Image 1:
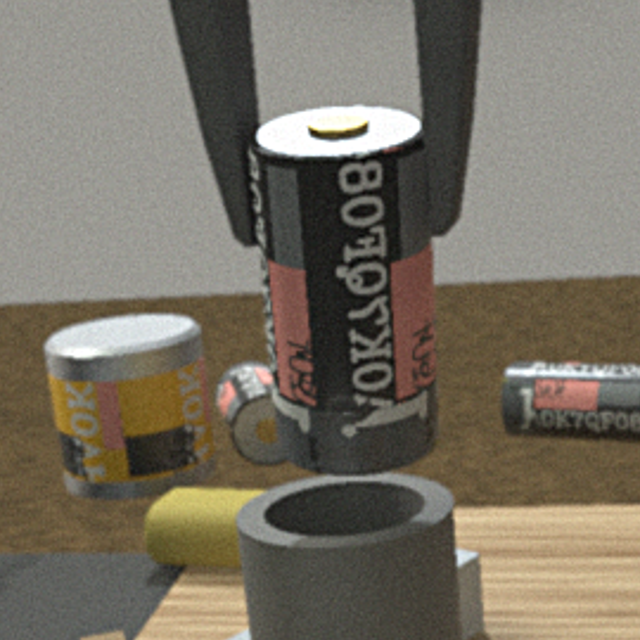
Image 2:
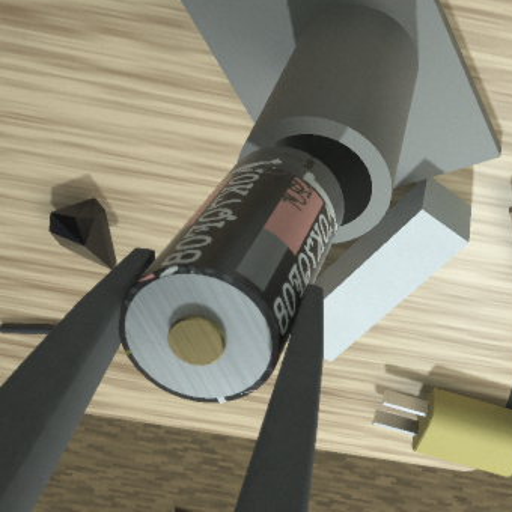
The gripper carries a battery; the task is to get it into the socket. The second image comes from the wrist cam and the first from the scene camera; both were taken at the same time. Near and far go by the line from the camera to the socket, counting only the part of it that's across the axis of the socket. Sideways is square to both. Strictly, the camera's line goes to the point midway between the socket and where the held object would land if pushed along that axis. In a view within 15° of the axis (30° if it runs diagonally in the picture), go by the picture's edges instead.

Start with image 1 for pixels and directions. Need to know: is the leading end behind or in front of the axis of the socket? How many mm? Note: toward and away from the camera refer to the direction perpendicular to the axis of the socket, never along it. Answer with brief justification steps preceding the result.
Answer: Image 1: leading end at [358, 439], socket at [344, 507]
Image 2: leading end at [284, 201], socket at [314, 183]
Let g be the gap along the axis, d the offset away from image 1's camera, and s the offset to the right in image 1
s ≈ 3.3 mm
In image 1 it looks 10.7 mm out along the axis: 0.94 g + 0.33 d = 10.7
In image 2 it looks 5.7 mm out along the axis: 0.61 g + 0.74 d + 0.29 s = 5.7
Solving: g = 12.9 mm, d = -4.2 mm
Final answer: 4.2 mm in front
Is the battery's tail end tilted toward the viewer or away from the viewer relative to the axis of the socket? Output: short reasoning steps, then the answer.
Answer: If it were straight, the battery would be seen about 73° from end-on
It's seen about 63° from end-on
Its tail end leans 73 - 63 = 10° toward the viewer, so its leading end points away from the viewer
Final answer: Toward
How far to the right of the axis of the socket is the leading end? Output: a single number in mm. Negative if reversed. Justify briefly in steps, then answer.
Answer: Leading end at [358, 439], socket at [344, 507]
Gap along the axis ≈ 12.8 mm
Pushed straight in, it lands at [365, 514]
Its miss has a component of 20.2 px to the right
Scale that way ≈ 6.09 px/mm
Offset = 20.2 / 6.09 = 3.3 mm
Final answer: 3.3
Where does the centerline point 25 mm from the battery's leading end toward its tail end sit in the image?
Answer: [348, 293]
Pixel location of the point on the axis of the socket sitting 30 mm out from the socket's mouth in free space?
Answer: [327, 330]
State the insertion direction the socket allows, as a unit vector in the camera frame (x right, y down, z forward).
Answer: [0.09, 0.95, 0.31]
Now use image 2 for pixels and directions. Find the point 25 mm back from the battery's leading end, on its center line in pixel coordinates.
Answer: [248, 259]
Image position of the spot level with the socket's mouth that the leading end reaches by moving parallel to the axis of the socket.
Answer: [298, 168]
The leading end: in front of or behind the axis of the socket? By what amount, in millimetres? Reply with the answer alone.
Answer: 2.5 mm in front
